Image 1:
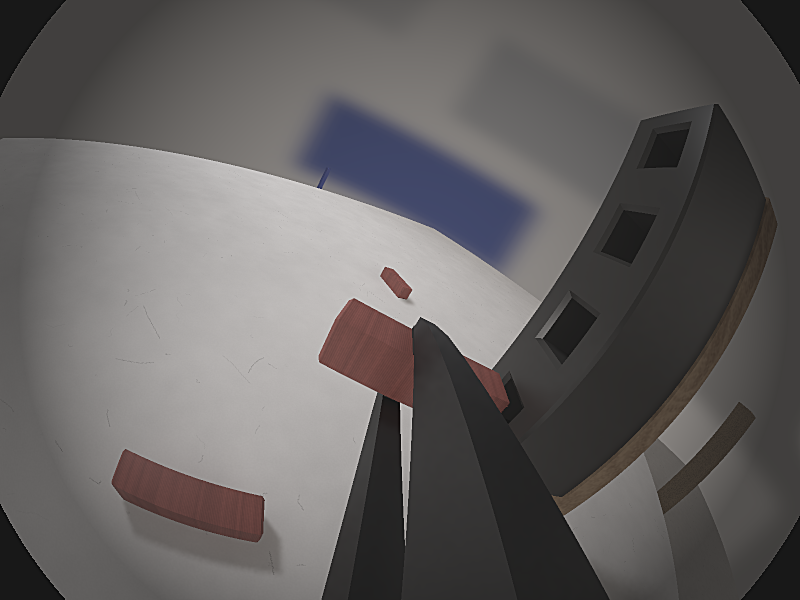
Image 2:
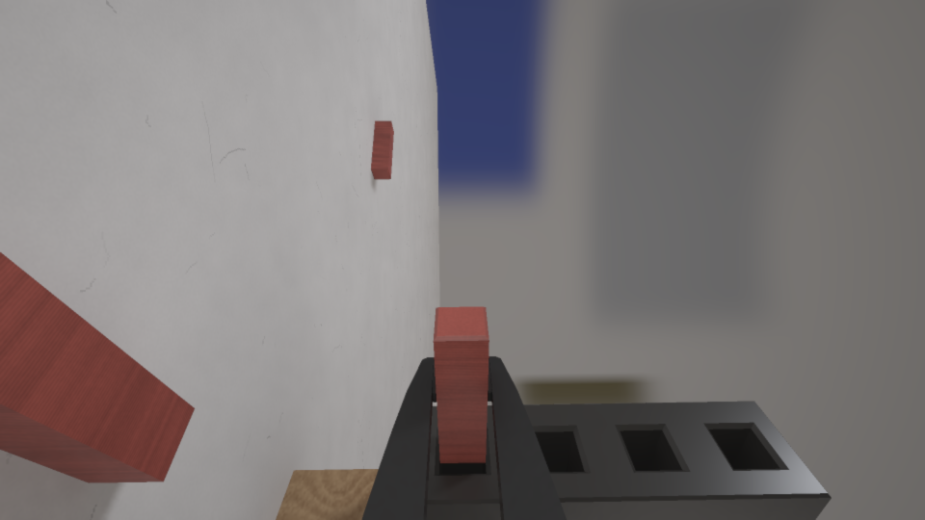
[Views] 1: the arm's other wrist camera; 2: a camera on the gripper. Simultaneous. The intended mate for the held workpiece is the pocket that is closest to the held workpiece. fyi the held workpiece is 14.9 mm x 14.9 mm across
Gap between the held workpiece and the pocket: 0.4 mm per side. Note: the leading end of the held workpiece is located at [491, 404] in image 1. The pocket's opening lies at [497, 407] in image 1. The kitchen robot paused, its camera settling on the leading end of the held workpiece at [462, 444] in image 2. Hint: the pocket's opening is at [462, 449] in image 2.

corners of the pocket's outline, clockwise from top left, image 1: [507, 376], [519, 407], [486, 440], [479, 407]
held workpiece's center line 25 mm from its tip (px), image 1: [424, 373]
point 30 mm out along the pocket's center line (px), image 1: [416, 370]
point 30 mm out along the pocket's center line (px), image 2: [461, 388]
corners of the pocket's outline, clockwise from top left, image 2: [440, 430], [483, 430], [486, 470], [439, 471]
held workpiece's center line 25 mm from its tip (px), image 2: [461, 393]
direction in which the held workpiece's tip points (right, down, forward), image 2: [0.01, 0.87, 0.49]
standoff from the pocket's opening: 2.5 mm
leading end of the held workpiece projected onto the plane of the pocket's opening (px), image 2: [462, 449]
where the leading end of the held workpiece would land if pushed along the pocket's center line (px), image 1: [497, 407]
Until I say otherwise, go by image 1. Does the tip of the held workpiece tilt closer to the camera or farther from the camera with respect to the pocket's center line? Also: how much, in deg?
0°
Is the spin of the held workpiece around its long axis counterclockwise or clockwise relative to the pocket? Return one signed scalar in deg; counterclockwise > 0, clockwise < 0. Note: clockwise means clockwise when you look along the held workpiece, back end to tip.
0
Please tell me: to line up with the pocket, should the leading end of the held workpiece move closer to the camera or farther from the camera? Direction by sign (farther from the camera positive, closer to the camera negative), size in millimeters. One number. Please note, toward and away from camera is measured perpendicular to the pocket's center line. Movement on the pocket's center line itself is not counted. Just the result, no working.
-0.1
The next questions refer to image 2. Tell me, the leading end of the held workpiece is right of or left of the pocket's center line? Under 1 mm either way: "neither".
neither
